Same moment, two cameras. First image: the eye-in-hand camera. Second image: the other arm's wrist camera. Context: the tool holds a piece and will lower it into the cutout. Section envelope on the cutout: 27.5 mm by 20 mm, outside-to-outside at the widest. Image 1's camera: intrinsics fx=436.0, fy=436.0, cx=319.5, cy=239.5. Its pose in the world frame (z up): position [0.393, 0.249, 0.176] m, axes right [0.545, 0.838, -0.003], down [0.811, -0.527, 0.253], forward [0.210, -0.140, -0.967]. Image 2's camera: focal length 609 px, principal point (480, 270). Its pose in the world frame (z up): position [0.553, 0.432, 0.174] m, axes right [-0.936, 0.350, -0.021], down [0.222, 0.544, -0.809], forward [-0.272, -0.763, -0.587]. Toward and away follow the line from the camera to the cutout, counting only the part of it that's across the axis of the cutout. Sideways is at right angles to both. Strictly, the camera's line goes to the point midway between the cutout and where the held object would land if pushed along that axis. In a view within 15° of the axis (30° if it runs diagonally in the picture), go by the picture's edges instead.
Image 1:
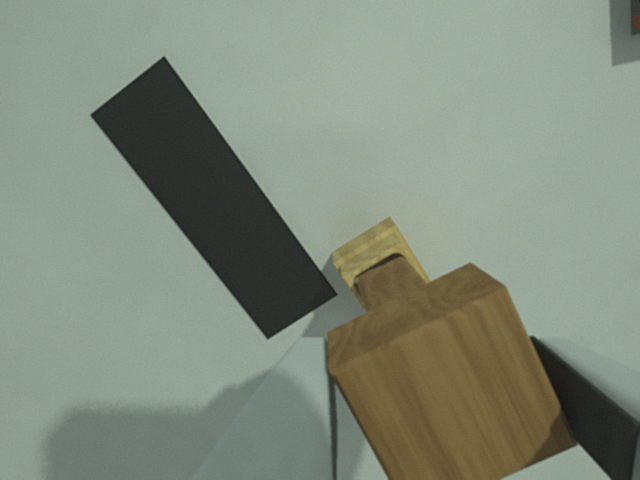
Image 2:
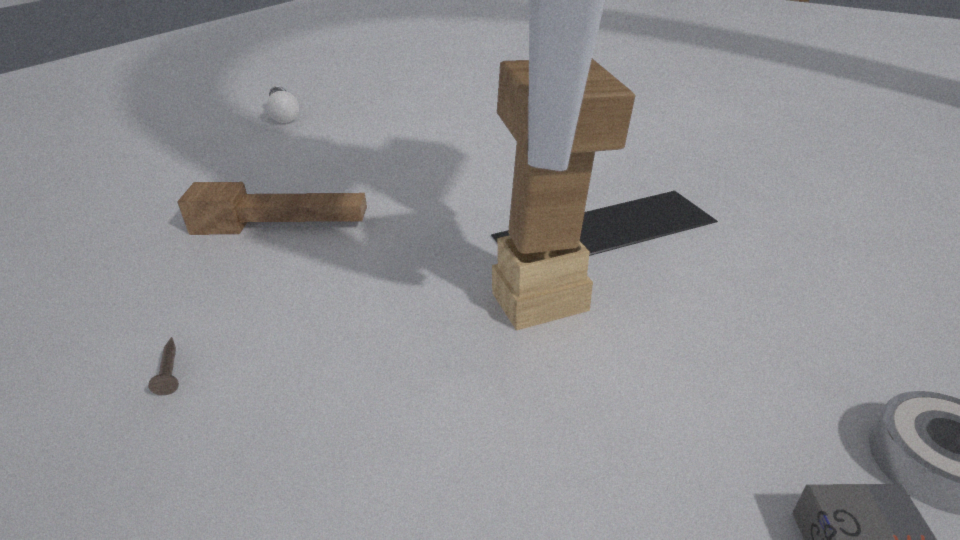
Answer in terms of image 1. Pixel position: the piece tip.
(395, 299)
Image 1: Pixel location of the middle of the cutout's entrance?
(394, 295)
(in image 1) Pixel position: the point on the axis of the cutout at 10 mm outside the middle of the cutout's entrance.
(399, 307)
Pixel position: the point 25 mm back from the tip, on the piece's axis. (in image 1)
(410, 326)
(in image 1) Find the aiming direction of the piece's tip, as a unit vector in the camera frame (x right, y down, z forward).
[0.00, -0.18, 0.98]
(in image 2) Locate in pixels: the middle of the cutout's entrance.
(542, 244)
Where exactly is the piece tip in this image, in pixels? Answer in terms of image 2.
(543, 237)
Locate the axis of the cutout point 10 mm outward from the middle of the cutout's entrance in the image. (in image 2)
(543, 224)
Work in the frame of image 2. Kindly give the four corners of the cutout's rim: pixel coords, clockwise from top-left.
(503, 238), (561, 226), (583, 249), (522, 263)
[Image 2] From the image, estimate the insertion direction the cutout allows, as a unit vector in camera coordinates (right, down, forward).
[0.02, 0.81, 0.59]
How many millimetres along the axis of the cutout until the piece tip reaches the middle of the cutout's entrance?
3.1 mm
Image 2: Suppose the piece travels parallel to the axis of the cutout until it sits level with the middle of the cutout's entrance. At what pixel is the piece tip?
(542, 244)
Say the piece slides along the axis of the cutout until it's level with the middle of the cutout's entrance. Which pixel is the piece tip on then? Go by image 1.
(394, 295)
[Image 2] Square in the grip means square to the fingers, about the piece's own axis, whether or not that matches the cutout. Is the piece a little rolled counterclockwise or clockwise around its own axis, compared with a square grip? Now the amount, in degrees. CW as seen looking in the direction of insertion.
27° counterclockwise
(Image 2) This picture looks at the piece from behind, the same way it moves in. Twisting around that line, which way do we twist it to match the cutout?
Counterclockwise.
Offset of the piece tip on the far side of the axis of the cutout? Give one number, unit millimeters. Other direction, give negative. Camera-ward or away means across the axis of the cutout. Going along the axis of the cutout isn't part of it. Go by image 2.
0.0
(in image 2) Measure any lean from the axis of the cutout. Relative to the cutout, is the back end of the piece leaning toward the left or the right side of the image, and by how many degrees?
Toward the right side, 4 degrees
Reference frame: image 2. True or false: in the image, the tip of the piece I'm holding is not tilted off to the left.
False
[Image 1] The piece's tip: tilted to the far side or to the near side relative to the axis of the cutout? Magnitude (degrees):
4° to the far side
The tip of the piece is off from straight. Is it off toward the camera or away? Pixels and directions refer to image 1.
away
